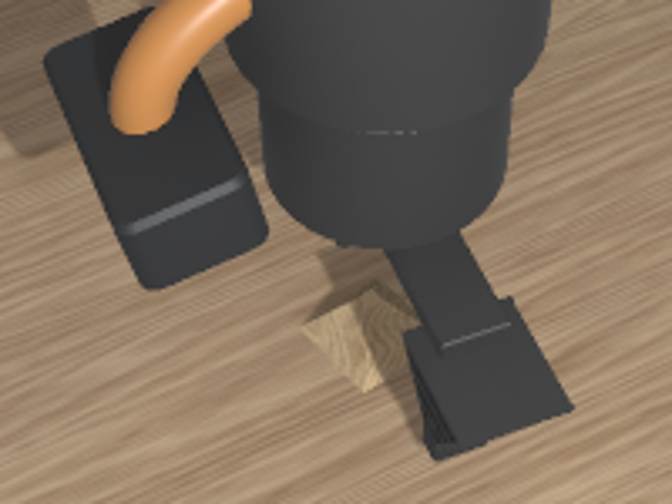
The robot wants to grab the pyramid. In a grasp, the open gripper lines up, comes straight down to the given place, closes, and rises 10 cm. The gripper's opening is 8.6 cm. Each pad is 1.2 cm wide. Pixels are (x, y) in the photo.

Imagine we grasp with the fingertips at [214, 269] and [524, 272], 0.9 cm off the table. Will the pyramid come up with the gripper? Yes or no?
No
